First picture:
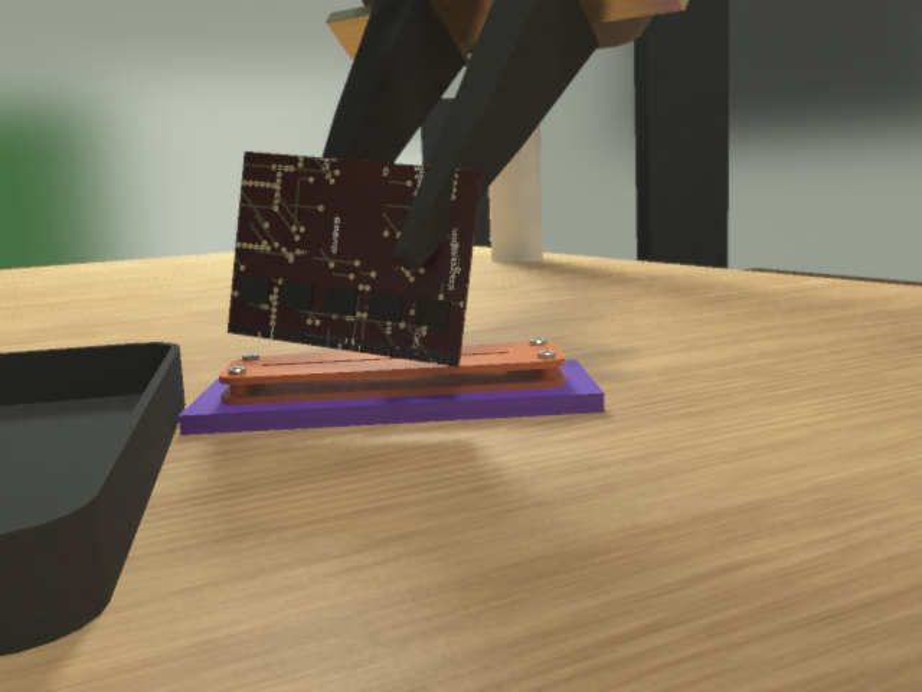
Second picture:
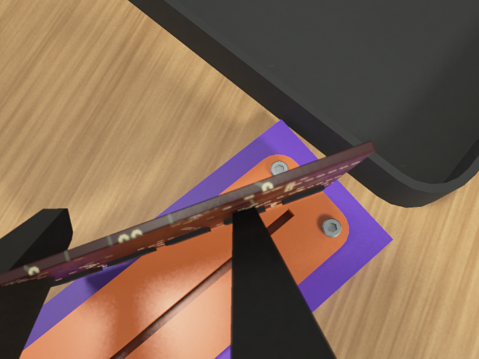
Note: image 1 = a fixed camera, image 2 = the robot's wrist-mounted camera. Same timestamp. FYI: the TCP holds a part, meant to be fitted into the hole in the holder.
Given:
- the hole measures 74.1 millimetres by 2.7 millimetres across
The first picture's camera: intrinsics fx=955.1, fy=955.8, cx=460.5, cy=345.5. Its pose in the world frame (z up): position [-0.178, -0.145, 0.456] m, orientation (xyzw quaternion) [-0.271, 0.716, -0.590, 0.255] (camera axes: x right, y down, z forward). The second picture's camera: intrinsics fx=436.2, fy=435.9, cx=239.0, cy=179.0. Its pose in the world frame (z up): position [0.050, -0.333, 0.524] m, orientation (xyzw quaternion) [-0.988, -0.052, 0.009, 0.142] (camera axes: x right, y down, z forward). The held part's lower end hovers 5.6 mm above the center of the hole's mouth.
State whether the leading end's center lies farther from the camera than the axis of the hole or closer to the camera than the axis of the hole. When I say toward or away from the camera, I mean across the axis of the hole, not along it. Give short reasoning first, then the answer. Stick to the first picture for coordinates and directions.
Leading end at (339, 349), hole at (385, 358)
Gap along the axis ≈ 5.6 mm
Pushed straight in, it lands at (340, 368)
Its miss has a component of 6.8 px closer to the camera
Scale that way ≈ 0.63 px/mm
Offset = 6.8 / 0.63 = 10.8 mm
=> Closer
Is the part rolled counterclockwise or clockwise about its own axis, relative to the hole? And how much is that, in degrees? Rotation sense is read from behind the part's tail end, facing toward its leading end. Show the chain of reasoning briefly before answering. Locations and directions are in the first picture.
Across its leading end, its midline runs from (232, 333) to (453, 366)
Matched to the hole, that would run from (216, 336) to (459, 362)
So it's rolled about 20° clockwise
=> 20 degrees clockwise
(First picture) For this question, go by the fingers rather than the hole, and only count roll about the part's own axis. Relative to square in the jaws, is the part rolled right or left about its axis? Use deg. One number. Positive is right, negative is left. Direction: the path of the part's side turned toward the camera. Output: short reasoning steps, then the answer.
Across its leading end, its midline runs from (232, 333) to (453, 366)
Square in the fingers, that would run from (257, 333) to (433, 368)
So it's rolled about 19° right
=> 19
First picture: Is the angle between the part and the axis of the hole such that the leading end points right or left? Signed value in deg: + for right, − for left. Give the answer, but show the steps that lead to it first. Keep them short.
Leading end at (339, 349)
50 mm back along its center line: (357, 174)
If it were straight, that would be at (326, 172)
The difference has a component of 30.2 px right
At about 3.58 px/mm, that's 30.2 / 3.58 = 8.4 mm
Its tail end leans asin(8.4 / 50) = 10° that way, so its leading end points left
=> -10
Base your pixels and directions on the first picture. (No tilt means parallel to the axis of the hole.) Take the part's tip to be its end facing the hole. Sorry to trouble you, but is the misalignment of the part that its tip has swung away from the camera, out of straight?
No
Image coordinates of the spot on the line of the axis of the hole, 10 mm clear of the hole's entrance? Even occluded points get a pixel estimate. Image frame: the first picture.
(383, 326)
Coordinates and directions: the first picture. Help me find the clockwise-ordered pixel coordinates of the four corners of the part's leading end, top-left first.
(231, 333), (234, 333), (454, 366), (452, 366)
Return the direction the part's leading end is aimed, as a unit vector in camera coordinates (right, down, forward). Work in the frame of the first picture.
[-0.11, 0.99, 0.08]
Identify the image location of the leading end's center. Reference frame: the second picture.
(195, 231)
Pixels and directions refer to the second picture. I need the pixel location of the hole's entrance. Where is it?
(187, 299)
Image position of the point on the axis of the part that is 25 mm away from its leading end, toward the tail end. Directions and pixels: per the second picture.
(174, 232)
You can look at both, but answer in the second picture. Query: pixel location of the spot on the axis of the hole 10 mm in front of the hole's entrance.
(182, 298)
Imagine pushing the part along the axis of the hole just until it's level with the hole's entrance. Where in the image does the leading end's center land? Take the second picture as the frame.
(197, 234)
